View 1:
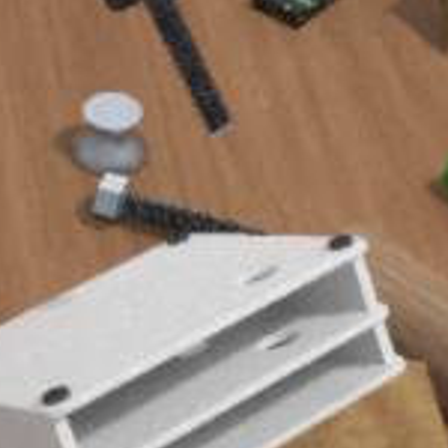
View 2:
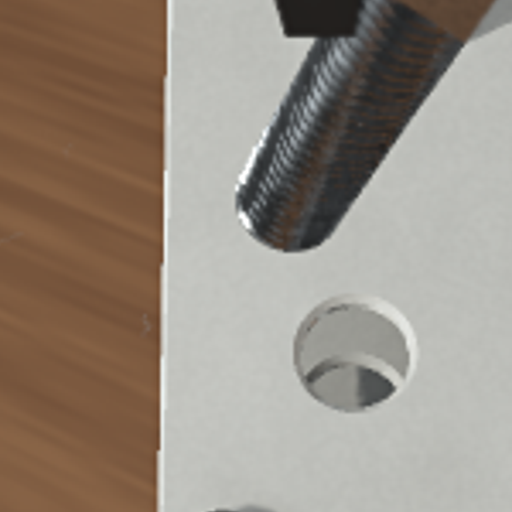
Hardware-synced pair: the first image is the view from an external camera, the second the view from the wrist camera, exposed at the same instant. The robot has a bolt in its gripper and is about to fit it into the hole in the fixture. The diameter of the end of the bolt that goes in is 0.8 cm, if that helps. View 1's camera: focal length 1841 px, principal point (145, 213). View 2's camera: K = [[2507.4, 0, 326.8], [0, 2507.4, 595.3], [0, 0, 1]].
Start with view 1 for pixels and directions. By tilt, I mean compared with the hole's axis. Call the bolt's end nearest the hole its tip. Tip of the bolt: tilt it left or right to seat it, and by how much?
Left by 7.8°

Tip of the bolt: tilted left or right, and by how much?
Right by 7.8°

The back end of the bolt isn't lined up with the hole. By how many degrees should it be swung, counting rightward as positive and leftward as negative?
+7.8°

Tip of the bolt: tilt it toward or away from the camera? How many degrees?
Away, 11.4°

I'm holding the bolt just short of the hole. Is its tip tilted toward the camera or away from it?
Toward the camera.

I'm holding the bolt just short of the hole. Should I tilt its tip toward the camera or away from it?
Away from the camera.

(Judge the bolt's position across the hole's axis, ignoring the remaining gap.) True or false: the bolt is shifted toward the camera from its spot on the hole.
True

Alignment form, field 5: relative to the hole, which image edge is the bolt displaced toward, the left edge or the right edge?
Right edge

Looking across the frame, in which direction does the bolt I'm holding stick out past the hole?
To the right.

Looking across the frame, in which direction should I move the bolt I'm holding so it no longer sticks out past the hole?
To the left.
